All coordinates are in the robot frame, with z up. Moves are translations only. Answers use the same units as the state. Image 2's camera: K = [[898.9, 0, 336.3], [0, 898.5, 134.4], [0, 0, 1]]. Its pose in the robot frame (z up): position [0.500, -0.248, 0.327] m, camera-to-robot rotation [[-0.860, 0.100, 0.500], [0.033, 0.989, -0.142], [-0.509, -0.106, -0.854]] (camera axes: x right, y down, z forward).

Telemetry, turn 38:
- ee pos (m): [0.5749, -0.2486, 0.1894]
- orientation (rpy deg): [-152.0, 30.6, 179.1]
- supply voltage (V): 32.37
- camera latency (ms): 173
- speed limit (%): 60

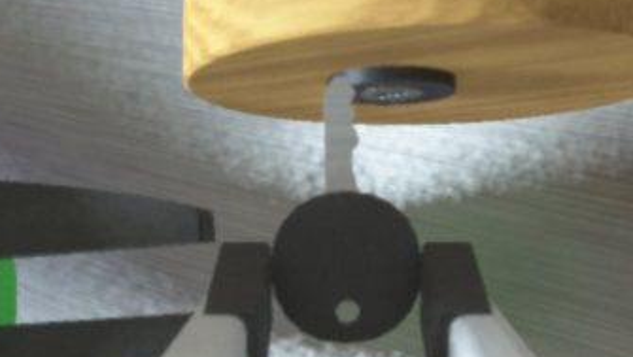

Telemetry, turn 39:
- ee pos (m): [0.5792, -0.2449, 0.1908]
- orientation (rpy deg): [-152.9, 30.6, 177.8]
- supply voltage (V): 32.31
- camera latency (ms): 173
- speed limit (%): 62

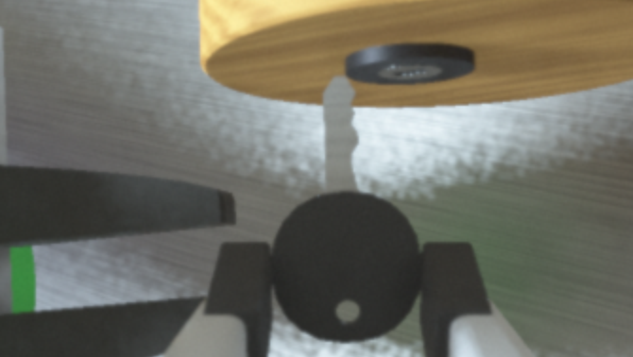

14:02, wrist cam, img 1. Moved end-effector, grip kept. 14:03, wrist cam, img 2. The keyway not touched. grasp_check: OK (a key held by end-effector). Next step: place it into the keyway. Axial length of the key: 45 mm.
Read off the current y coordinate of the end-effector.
-0.2449 m
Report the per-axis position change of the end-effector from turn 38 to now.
[0.0043, 0.0037, 0.0014]
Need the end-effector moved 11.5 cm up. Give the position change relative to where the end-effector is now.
[0.0000, 0.0000, 0.1150]
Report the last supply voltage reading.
32.31 V
